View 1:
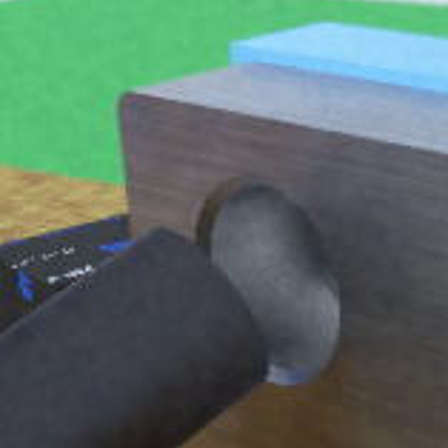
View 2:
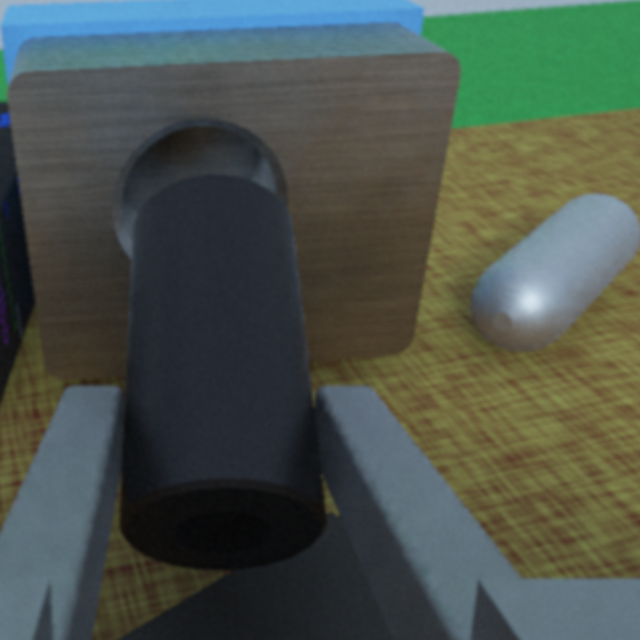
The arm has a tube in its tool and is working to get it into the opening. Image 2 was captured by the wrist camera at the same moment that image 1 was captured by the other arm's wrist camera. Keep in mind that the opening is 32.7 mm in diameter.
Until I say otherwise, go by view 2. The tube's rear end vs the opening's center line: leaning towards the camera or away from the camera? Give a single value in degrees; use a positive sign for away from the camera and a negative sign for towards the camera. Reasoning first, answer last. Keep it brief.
If it were straight, the tube would be seen about 26° from end-on
It's seen about 44° from end-on
Its rear end leans 44 - 26 = 18° away from the camera, so its tip points towards the camera
So: 18
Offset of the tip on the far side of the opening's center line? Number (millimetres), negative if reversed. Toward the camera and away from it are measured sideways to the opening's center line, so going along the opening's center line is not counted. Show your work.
View 2: tip at (212, 237), opening at (200, 208)
View 1: tip at (205, 307), opening at (264, 282)
Let g be the gap along the axis, d the offset away from view 2's camera, and s the offset to the right in view 2
s ≈ 0.3 mm
In view 2 it looks 6.1 mm out along the axis: 0.4 g + 0.92 d = 6.1
In view 1 it looks 10.5 mm out along the axis: 0.79 g + 0.06 d - 0.62 s = 10.5
Solving: g = 13.5 mm, d = 0.8 mm
So: 0.8
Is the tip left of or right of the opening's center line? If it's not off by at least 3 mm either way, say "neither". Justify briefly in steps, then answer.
Tip at (212, 237), opening at (200, 208)
Gap along the axis ≈ 13.6 mm
Pushed straight in, it lands at (203, 210)
Its miss has a component of 1.6 px right
Scale that way ≈ 4.84 px/mm
Offset = 1.6 / 4.84 = 0.3 mm
So: neither
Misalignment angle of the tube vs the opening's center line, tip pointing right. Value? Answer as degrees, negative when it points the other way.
12
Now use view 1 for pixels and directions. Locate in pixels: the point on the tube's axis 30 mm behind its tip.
(64, 411)
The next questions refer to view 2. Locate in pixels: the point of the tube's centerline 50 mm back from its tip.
(220, 463)
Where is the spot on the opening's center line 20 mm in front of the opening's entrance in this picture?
(214, 249)
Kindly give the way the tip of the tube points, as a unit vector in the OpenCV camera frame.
[0.00, -0.82, 0.57]
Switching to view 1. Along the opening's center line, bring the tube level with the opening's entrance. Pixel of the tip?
(266, 286)
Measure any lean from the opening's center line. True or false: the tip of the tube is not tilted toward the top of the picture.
False
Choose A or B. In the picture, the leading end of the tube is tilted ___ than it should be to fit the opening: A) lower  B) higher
B
